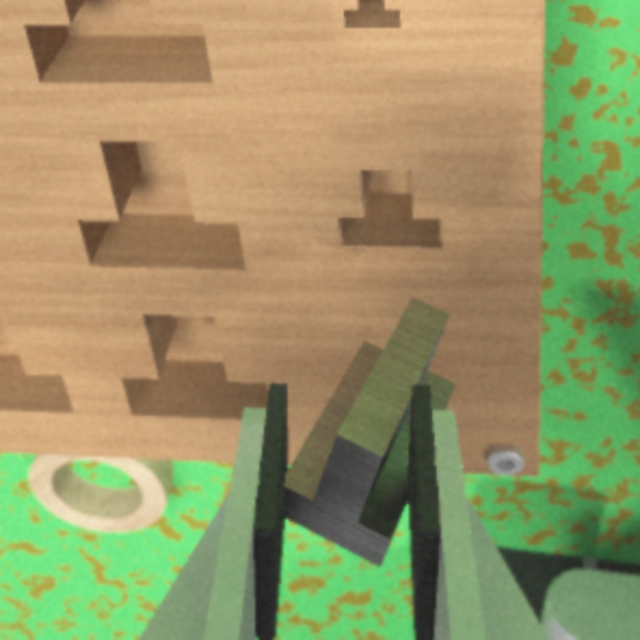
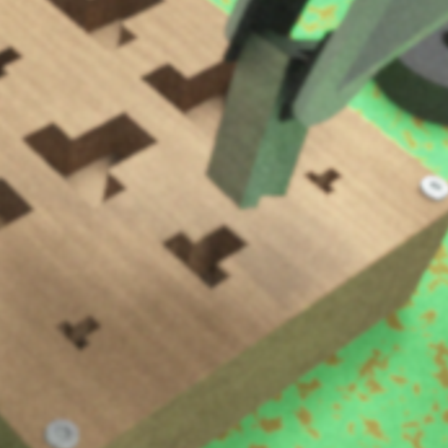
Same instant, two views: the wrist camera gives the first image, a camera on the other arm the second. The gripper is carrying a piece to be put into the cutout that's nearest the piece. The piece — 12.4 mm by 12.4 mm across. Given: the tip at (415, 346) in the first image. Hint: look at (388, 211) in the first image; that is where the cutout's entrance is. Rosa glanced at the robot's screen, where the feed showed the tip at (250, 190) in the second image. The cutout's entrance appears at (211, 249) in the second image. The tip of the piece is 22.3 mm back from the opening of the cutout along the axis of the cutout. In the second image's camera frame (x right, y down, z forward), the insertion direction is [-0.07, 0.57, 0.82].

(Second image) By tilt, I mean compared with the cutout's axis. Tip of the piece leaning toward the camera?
Yes
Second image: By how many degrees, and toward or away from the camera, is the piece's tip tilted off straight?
20 degrees, toward the camera.
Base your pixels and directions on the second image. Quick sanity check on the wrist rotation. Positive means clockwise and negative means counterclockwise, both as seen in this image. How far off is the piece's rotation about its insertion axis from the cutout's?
18°
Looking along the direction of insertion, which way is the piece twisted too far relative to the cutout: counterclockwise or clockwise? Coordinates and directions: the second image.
clockwise
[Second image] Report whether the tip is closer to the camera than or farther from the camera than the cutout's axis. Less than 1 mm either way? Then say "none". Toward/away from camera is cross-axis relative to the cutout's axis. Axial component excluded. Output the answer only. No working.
Closer
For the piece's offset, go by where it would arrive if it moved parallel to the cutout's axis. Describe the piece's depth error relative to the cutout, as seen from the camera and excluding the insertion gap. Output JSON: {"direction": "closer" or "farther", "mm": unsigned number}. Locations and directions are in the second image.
{"direction": "closer", "mm": 4.4}
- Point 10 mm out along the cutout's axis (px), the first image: (381, 262)
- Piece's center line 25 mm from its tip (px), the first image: (350, 476)
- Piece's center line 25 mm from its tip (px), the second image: (293, 57)
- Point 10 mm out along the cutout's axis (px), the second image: (222, 215)
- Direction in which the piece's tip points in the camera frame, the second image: [-0.17, 0.80, 0.58]
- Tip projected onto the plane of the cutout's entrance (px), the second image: (223, 270)
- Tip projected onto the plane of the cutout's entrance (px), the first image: (426, 221)
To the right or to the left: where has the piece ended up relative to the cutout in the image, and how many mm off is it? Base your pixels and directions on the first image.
To the right, 5.5 mm
